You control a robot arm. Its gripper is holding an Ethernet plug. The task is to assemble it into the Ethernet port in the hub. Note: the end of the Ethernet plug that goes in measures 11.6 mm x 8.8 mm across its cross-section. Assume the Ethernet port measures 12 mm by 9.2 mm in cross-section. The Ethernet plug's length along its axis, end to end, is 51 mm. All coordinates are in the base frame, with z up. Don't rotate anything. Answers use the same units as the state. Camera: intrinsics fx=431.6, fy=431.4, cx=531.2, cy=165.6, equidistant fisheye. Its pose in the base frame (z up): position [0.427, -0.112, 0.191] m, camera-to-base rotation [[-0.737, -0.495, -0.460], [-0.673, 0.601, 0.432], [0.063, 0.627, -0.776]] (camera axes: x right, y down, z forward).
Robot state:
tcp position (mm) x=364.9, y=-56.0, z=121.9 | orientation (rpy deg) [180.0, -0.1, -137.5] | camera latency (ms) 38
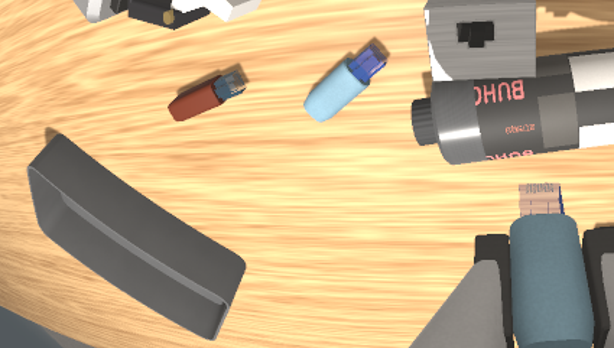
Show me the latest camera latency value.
38 ms
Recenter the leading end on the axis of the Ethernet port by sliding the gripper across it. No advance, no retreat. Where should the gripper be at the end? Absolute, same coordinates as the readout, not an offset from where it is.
x=400.5, y=-68.7, z=121.9
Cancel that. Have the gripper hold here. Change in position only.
x=0.0, y=0.0, z=0.0
